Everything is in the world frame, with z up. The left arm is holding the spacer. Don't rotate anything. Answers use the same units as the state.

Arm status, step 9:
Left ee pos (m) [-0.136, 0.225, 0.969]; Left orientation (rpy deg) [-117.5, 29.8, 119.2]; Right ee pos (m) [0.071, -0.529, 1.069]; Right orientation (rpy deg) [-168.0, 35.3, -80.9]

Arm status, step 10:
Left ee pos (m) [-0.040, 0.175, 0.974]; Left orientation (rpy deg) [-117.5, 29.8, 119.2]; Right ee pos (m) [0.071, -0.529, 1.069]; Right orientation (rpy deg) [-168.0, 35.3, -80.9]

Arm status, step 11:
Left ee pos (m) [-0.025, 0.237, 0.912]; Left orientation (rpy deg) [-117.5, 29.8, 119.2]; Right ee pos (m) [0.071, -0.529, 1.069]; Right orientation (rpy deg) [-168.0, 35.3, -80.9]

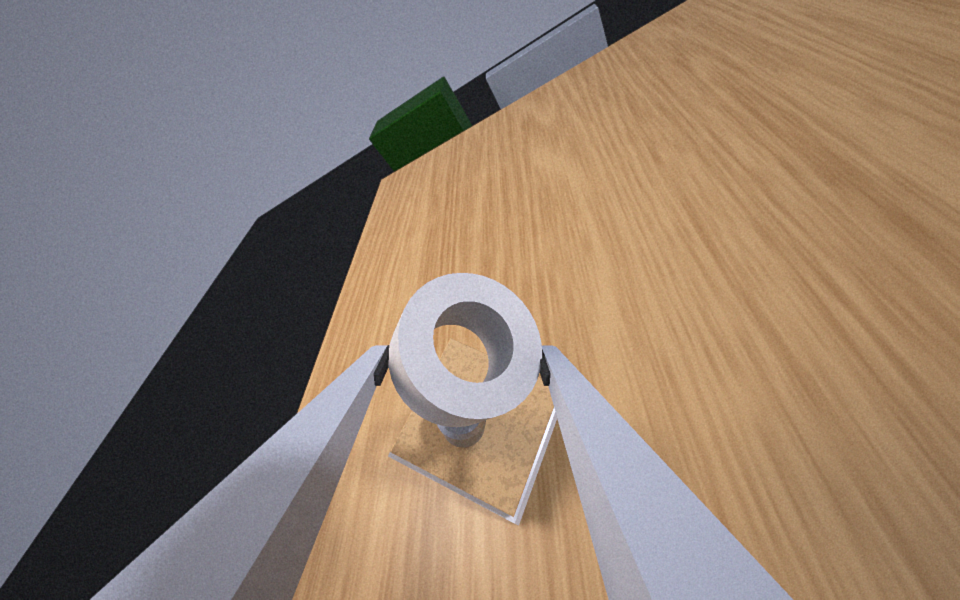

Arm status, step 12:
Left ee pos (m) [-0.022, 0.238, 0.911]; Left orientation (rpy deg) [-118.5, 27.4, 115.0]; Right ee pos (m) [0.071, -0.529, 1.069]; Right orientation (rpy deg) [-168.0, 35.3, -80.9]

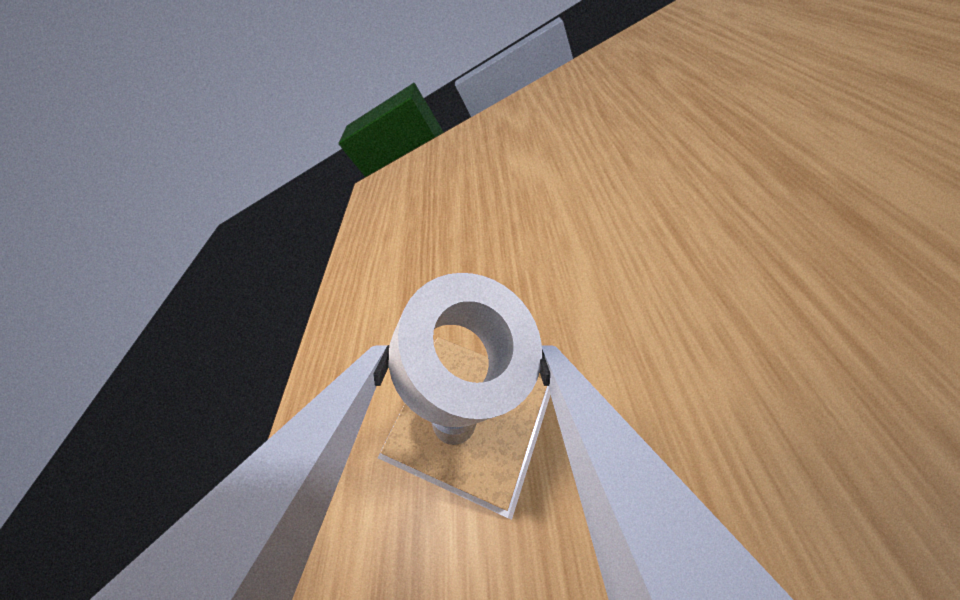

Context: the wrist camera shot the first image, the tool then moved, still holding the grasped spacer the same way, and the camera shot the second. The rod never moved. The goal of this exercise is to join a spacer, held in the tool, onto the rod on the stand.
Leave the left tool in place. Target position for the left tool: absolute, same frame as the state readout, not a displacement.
[-0.022, 0.238, 0.911]
